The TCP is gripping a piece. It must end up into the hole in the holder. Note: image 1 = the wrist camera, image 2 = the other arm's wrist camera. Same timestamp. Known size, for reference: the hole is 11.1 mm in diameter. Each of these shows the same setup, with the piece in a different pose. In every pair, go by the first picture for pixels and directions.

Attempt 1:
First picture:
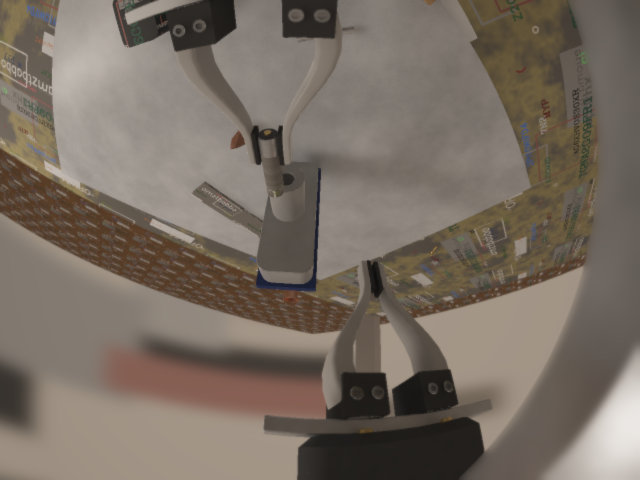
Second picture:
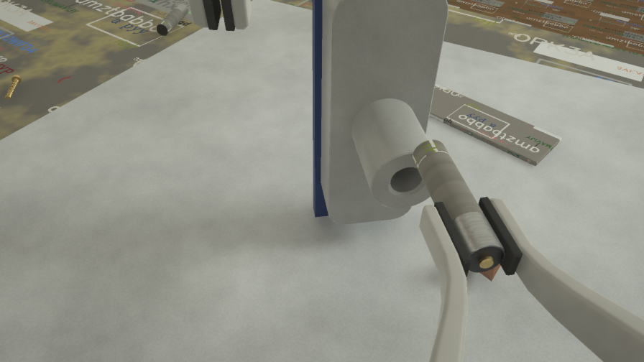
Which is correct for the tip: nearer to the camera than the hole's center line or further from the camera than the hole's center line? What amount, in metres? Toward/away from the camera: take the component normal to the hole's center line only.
0.0123 m nearer

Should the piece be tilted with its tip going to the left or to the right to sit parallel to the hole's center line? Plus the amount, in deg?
0 deg

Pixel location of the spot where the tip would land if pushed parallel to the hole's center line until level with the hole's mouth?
[276, 193]

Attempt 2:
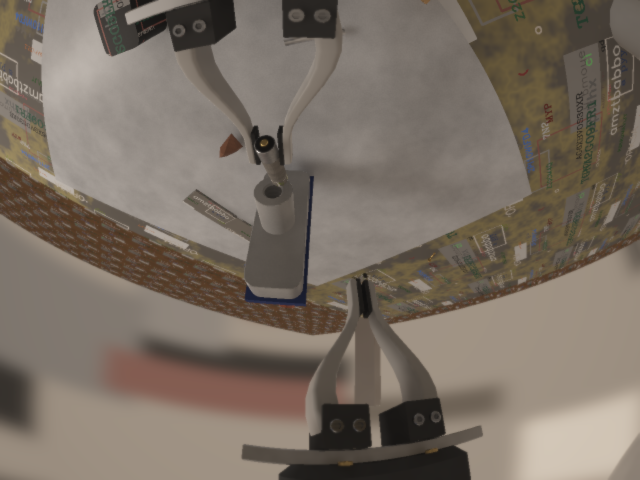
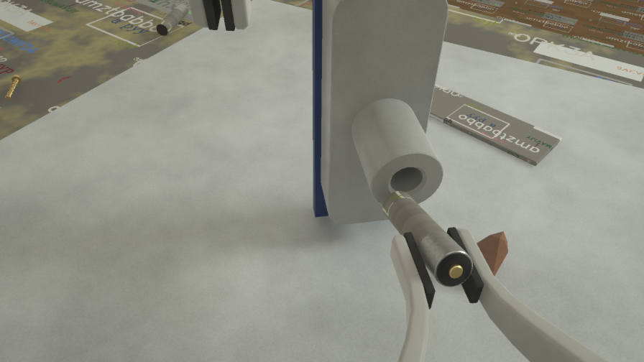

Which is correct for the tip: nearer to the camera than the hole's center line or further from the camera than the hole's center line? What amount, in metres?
0.0063 m further

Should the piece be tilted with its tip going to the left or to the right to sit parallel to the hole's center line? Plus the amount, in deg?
7 deg left

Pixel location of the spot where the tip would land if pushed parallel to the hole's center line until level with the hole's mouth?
[280, 182]

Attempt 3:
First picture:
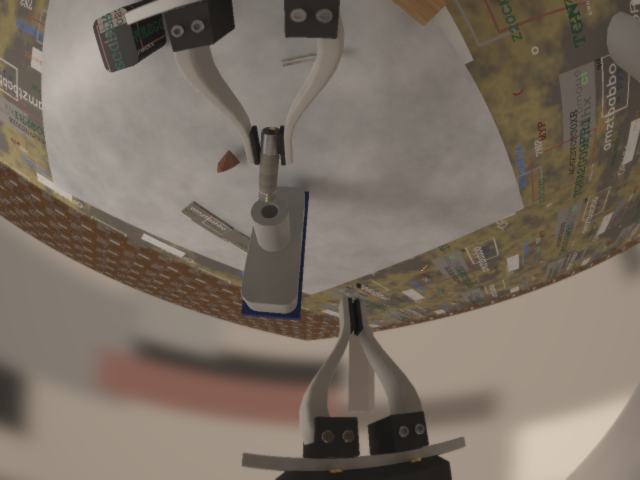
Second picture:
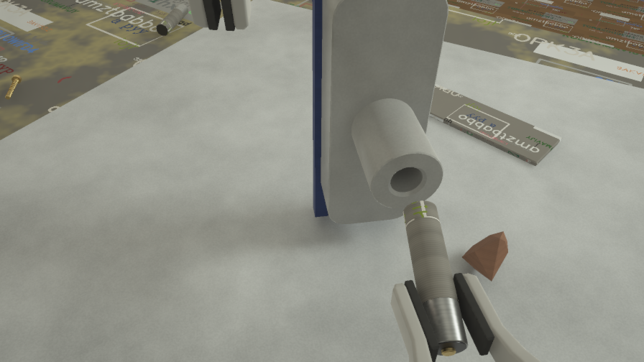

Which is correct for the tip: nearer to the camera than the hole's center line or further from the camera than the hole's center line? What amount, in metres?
0.0001 m nearer

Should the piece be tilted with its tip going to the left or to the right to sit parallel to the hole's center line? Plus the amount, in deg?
9 deg right

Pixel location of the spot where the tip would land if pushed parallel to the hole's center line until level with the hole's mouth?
[269, 210]
